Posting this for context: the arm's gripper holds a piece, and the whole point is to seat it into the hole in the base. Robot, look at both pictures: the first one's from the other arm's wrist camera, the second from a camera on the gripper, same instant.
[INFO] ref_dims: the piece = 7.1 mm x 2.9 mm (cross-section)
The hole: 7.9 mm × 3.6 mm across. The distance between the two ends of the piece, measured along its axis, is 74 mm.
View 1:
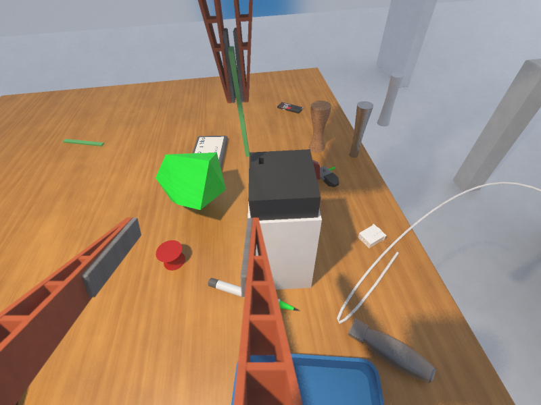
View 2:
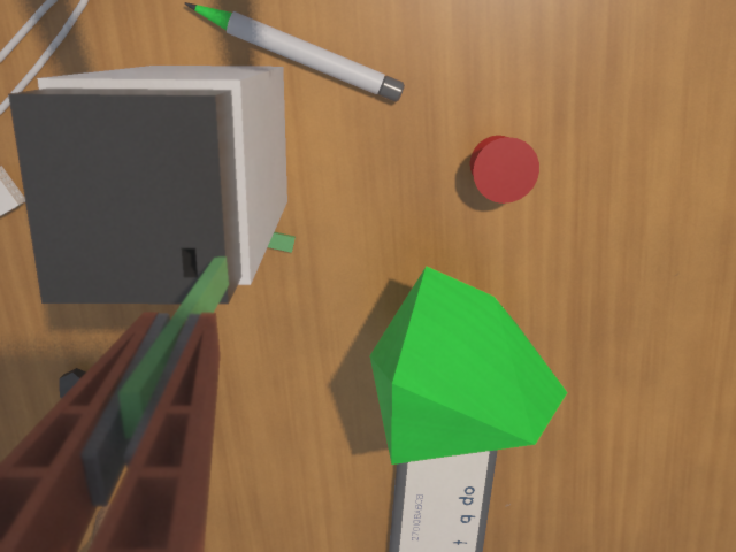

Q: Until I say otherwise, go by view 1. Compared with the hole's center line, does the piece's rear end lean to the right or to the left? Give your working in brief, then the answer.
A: Tip at [247, 153]
50 mm back along its center line: [237, 90]
If it were straight, that would be at [239, 88]
The difference has a component of 2.2 px to the left
At about 1.63 px/mm, that's 2.2 / 1.63 = 1.3 mm
Its rear end leans asin(1.3 / 50) = 1° that way, so its tip points to the right
So: left

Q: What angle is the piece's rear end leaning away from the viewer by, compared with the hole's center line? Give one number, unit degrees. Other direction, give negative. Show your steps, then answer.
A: If it were straight, the piece would be seen about 53° from end-on
It's seen about 50° from end-on
Its rear end leans 53 - 50 = 3° toward the viewer, so its tip points away from the viewer
So: -3

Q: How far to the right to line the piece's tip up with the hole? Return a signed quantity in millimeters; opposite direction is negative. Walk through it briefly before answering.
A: Tip at [247, 153], hole at [261, 160]
Gap along the axis ≈ 8.0 mm
Pushed straight in, it lands at [248, 161]
Its miss has a component of 12.8 px to the left
Scale that way ≈ 1.29 px/mm
Offset = 12.8 / 1.29 = 9.9 mm
So: +9.9

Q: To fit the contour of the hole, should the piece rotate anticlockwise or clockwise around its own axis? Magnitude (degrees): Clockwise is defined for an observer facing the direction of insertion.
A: 2° clockwise

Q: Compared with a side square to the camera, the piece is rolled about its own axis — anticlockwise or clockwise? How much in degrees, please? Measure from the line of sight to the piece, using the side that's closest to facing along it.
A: Can't tell exactly from this view: probably between 33° clockwise and 7° anticlockwise. A closer look or another angle would help.
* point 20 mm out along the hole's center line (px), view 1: [259, 138]
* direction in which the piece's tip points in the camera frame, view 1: [0.06, 0.64, 0.77]
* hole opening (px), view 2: [189, 263]
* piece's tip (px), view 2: [221, 271]
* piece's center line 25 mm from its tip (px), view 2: [201, 303]
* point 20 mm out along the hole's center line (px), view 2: [168, 290]
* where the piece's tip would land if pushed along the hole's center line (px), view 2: [227, 261]
